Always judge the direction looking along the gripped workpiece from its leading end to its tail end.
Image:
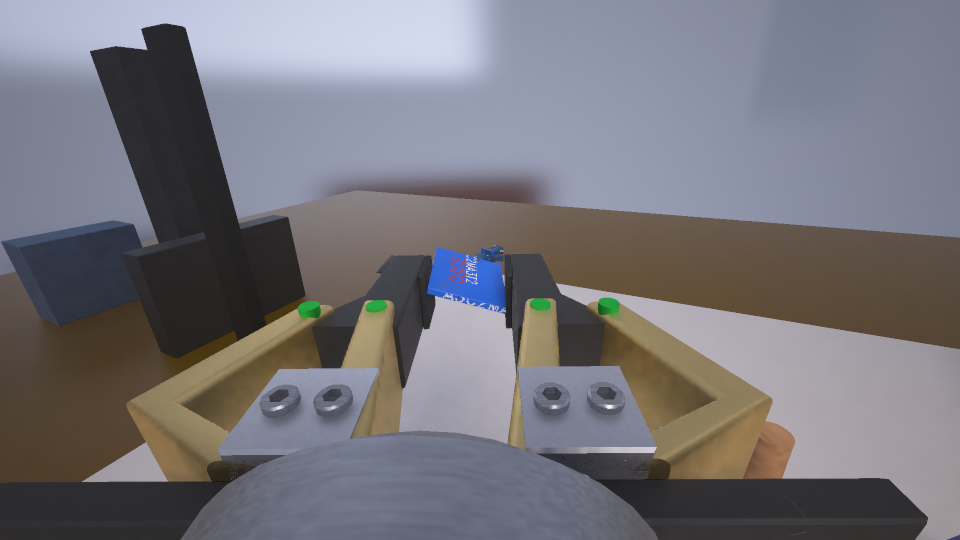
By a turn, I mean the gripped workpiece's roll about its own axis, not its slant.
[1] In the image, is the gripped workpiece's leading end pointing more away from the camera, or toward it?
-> away

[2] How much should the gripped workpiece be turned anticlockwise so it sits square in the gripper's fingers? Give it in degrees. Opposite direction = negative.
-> -18.9
